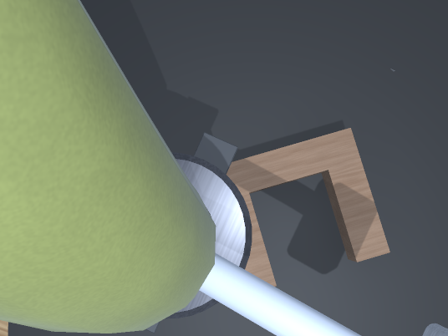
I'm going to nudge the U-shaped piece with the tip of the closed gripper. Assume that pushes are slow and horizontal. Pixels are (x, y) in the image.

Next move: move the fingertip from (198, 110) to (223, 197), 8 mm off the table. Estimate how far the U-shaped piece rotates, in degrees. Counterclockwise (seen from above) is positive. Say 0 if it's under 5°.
20
